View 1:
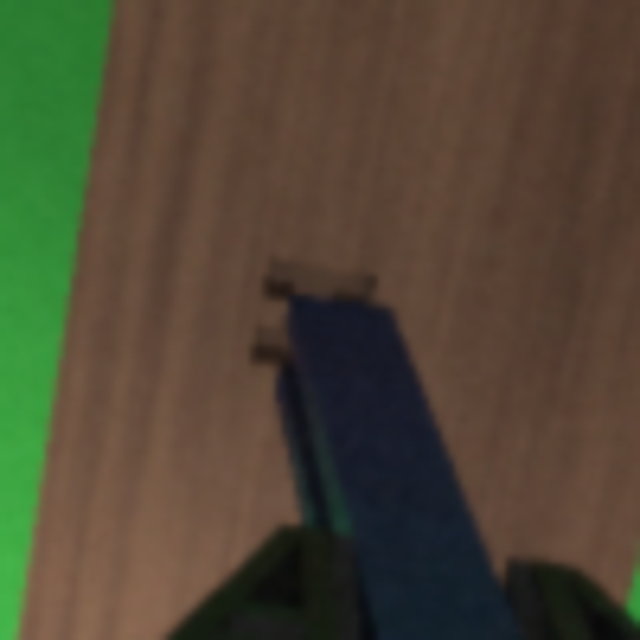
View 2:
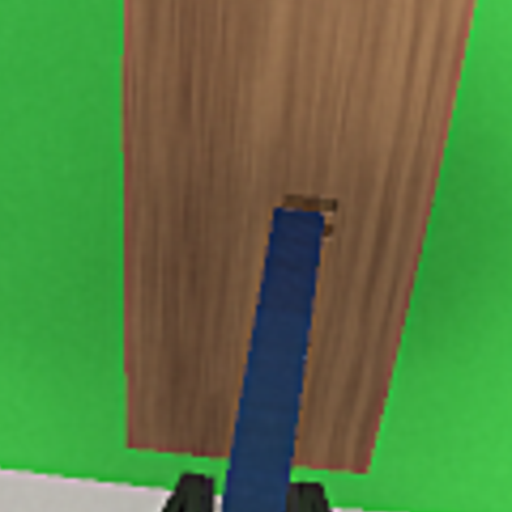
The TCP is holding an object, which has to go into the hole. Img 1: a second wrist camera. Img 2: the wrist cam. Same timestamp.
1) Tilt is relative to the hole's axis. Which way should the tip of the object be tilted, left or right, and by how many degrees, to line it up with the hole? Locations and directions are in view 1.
Right, 3 degrees

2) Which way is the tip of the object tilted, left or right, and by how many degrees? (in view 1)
Left, 3 degrees

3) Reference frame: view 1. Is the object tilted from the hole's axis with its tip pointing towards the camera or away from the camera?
Away

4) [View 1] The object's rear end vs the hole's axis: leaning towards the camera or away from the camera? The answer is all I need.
Towards

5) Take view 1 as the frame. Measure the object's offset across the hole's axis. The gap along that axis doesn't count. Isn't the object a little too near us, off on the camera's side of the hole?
No

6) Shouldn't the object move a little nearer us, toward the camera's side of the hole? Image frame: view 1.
Yes

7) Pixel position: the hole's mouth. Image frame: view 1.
(312, 319)

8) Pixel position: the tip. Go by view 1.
(332, 348)

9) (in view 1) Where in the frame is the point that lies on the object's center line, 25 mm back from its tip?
(363, 453)

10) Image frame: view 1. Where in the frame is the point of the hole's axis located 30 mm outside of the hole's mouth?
(322, 456)

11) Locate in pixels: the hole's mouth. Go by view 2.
(308, 217)

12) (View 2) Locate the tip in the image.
(298, 228)

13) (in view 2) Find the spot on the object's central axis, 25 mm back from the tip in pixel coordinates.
(279, 348)

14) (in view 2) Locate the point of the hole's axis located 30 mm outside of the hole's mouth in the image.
(298, 355)

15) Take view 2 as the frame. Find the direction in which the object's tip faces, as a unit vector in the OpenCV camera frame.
[0.14, -0.69, 0.71]

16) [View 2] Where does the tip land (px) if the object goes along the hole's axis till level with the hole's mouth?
(299, 212)

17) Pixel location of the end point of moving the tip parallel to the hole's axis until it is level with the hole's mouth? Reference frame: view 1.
(331, 332)

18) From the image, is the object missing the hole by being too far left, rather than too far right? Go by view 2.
Yes

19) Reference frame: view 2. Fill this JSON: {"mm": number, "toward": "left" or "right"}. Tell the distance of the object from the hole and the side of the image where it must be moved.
{"mm": 2, "toward": "right"}
